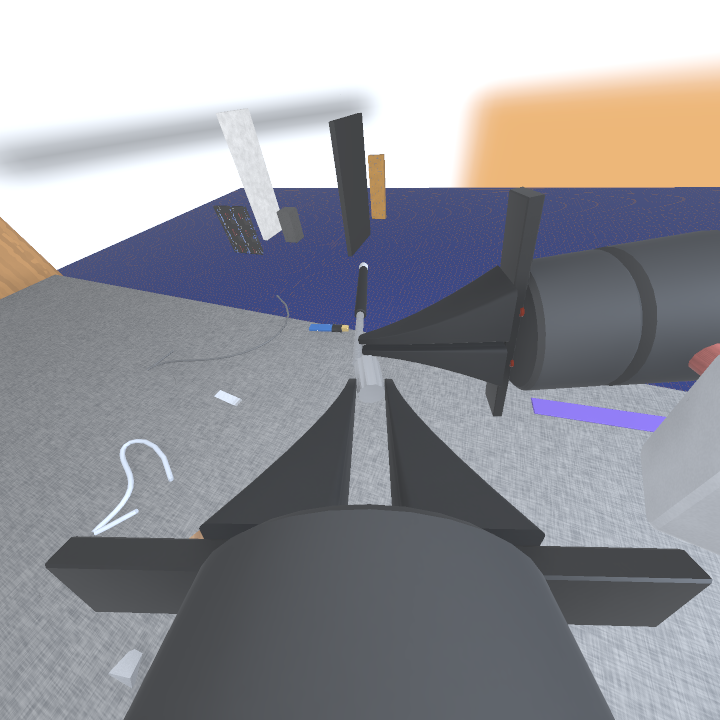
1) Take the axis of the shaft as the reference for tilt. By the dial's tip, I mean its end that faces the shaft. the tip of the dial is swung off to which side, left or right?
left
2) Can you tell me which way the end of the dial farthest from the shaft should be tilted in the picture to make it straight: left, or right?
Left
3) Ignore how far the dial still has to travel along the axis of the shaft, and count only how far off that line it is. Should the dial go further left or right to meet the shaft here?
left
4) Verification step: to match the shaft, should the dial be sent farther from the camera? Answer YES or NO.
YES
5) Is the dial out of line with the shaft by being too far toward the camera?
Yes
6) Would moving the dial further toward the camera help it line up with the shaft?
No
